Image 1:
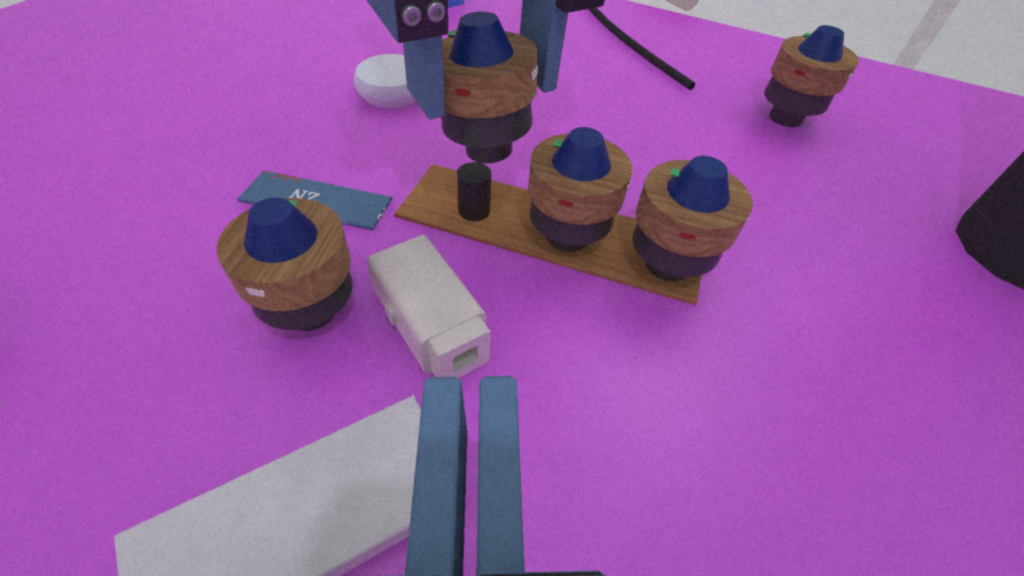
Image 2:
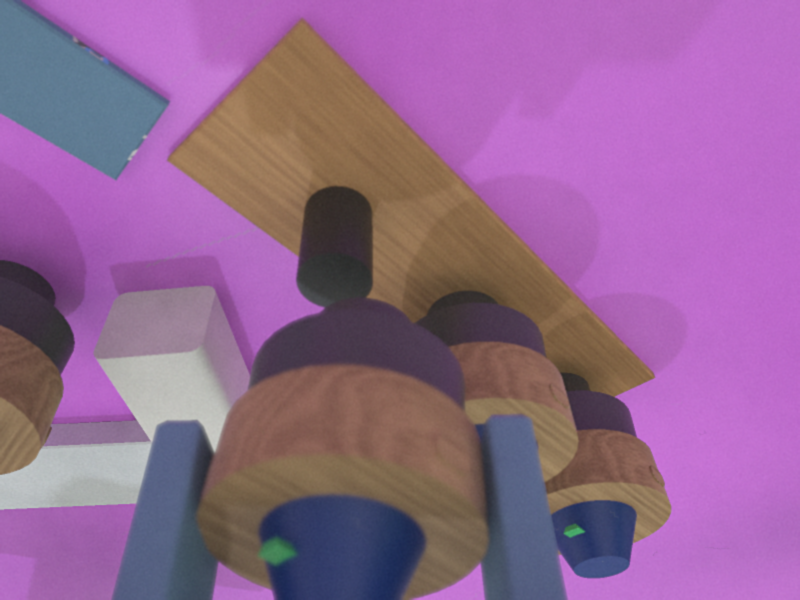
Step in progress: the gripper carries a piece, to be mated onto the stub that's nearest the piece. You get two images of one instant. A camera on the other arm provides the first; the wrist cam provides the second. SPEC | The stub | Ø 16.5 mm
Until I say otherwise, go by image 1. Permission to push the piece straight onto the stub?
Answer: Not yet. Tilt the piece's tail end 5° right and 2° toward the camera, pivoting on its leading end. Move the piece 7.0 mm left. Then push it straight on.

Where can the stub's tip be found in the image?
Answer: [474, 172]

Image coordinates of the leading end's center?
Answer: [489, 150]

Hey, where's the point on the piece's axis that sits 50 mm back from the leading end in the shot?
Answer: [480, 38]

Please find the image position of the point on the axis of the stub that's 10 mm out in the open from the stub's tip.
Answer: [474, 155]

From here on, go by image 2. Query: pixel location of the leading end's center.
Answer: [363, 336]

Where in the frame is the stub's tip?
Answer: [334, 282]

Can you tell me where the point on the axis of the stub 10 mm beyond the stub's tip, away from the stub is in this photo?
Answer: [332, 315]

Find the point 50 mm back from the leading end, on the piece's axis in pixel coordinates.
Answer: [338, 576]

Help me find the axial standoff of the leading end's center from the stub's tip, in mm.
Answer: 12.9 mm

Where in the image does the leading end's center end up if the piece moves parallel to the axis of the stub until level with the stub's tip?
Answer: [363, 292]

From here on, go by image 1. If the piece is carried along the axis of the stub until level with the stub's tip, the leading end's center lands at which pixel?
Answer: [488, 173]

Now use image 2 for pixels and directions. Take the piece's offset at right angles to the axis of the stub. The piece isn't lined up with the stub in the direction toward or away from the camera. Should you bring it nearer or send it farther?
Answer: Nearer

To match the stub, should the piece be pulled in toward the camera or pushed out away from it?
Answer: Pulled in
